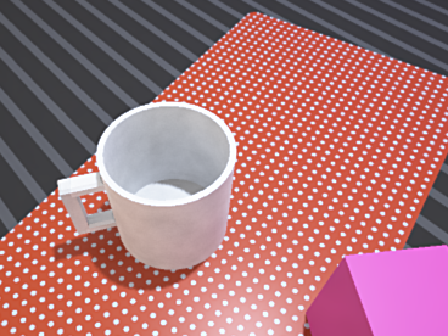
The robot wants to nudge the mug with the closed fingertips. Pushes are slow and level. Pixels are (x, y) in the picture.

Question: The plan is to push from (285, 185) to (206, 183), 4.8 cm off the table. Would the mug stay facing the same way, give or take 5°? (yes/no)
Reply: yes
